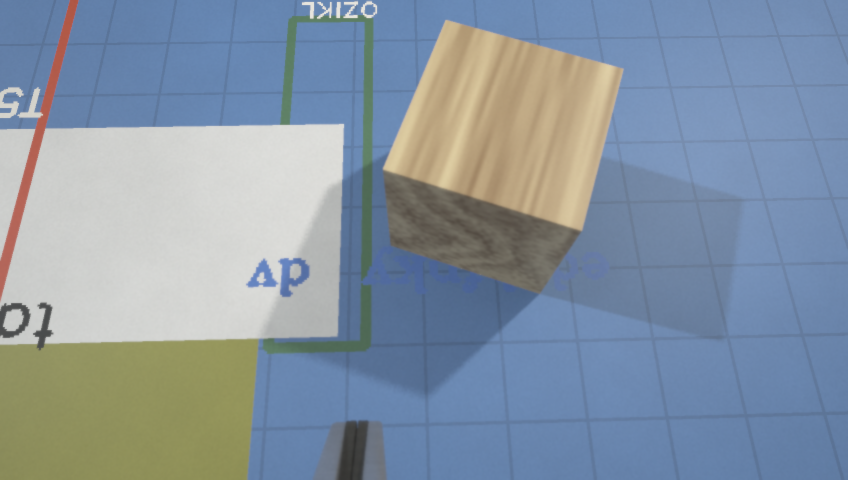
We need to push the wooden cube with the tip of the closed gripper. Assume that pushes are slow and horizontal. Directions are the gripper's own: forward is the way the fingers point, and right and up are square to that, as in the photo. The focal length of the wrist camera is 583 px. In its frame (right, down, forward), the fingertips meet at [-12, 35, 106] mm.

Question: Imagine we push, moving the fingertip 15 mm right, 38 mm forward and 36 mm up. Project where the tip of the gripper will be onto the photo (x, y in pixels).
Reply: [429, 173]

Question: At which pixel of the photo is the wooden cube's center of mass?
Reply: [495, 165]

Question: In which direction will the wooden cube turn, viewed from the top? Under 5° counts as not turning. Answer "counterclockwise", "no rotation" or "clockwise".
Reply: clockwise

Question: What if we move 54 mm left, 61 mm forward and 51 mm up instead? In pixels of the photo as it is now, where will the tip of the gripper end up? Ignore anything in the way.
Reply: [141, 92]
